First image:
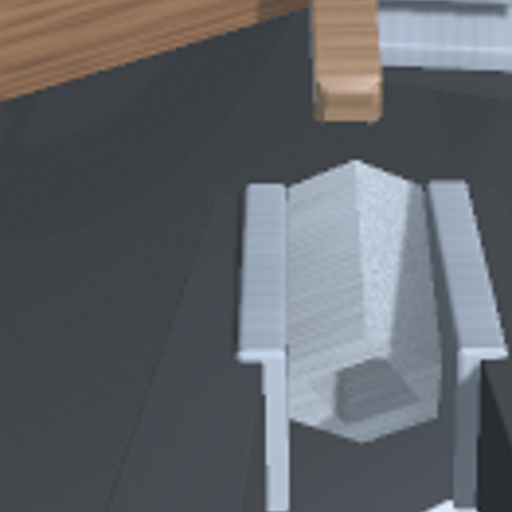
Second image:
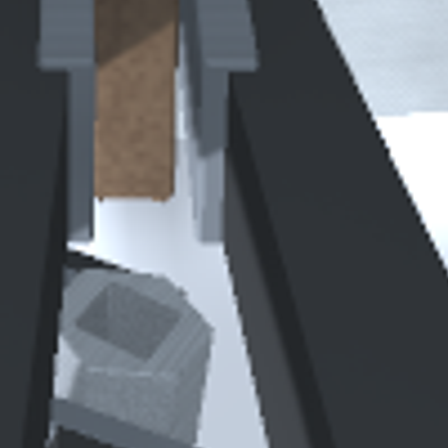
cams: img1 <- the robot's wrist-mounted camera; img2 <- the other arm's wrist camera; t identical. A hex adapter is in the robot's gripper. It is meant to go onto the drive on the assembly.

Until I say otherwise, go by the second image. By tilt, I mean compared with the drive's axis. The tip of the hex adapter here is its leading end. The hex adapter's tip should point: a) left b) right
a
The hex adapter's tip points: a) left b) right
b
